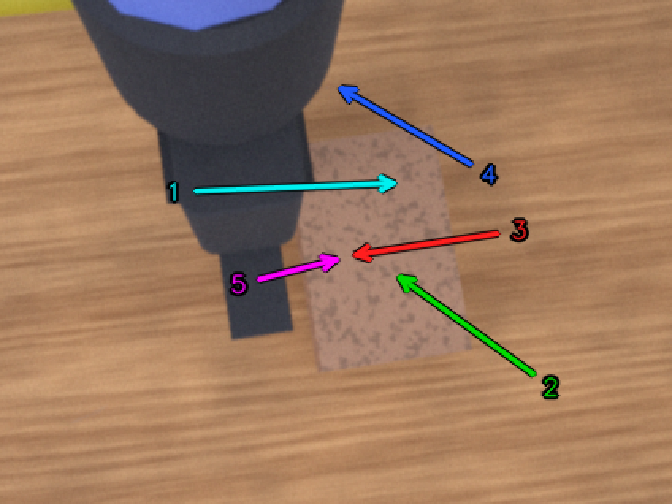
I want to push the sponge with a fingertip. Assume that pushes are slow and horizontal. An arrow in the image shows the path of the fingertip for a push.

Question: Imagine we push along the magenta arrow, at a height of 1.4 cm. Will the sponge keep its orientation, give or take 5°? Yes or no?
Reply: Yes
